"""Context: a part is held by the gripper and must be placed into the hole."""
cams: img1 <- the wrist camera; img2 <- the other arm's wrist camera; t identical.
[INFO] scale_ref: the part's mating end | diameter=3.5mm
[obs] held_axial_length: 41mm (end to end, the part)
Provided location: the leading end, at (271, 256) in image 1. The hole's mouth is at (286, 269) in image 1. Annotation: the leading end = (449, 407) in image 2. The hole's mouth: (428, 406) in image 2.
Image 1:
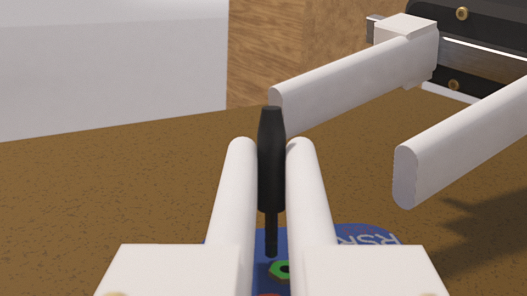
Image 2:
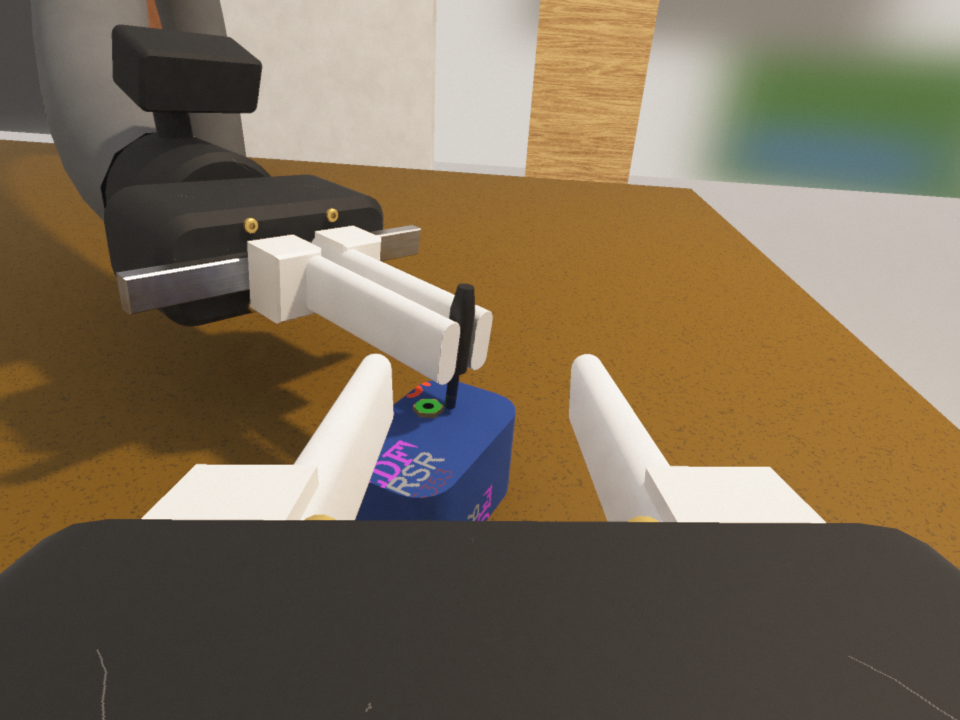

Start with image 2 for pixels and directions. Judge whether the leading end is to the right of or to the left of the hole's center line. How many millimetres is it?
Right, 6.8 mm
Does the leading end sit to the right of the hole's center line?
Yes
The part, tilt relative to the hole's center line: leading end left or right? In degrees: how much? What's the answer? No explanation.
Left, 4.6 degrees
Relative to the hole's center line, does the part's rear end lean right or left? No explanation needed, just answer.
Right
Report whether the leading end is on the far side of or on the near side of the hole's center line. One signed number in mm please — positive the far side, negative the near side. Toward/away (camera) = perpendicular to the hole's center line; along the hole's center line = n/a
-0.8
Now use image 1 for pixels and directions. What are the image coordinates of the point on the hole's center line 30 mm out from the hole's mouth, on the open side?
(294, 162)
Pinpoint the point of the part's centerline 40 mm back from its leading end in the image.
(271, 111)
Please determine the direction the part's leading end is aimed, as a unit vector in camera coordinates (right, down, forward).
[0.00, 0.95, 0.30]
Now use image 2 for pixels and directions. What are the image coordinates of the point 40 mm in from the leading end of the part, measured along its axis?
(465, 289)
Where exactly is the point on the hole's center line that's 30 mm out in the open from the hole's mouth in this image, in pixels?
(429, 319)
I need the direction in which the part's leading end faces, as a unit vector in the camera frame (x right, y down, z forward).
[-0.13, 0.87, 0.47]
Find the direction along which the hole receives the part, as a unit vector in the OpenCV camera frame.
[-0.05, 0.88, 0.48]
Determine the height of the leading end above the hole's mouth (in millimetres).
0.2 mm
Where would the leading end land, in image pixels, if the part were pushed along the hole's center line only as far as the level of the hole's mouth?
(449, 407)
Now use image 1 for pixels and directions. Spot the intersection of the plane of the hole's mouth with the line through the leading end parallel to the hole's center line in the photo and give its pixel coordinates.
(271, 256)
